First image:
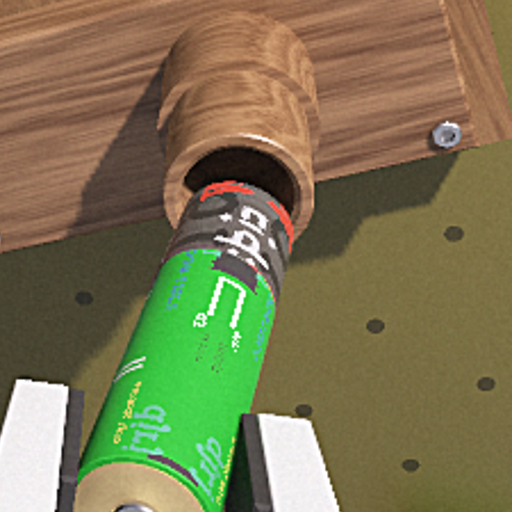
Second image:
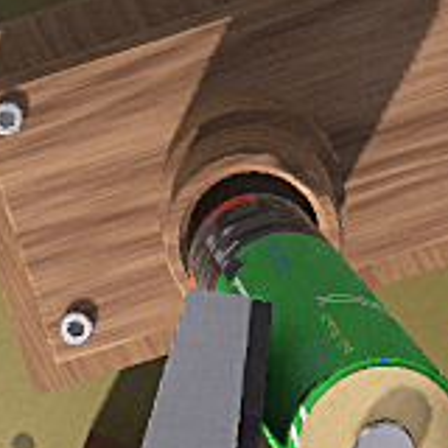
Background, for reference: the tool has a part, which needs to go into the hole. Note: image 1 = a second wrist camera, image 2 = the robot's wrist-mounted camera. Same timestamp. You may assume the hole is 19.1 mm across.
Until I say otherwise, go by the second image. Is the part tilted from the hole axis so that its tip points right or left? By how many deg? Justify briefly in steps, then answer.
Tip at (255, 259)
50 mm back along its center line: (343, 393)
If it were straight, that would be at (261, 382)
The difference has a component of 82.7 px right
At about 9.55 px/mm, that's 82.7 / 9.55 = 8.7 mm
Its tail end leans asin(8.7 / 50) = 10° that way, so its tip points left
Answer: left, 10 deg
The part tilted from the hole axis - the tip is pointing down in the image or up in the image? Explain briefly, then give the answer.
Tip at (255, 259)
50 mm back along its center line: (343, 393)
If it were straight, that would be at (261, 382)
The difference has a component of 13.6 px down in the image
At about 9.46 px/mm, that's 13.6 / 9.46 = 1.4 mm
Its tail end leans asin(1.4 / 50) = 2° that way, so its tip points up in the image
Answer: up
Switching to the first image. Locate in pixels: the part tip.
(236, 230)
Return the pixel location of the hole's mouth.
(237, 200)
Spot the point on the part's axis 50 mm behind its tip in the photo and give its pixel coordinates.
(167, 435)
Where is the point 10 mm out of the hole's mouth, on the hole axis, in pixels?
(237, 234)
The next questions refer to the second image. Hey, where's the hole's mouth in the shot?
(253, 239)
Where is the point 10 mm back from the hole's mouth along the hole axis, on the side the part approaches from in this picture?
(254, 258)
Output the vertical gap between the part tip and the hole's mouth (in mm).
9.4 mm
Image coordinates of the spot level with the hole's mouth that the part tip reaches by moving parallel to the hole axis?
(254, 241)
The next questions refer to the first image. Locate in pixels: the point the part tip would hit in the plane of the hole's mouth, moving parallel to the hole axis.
(237, 198)
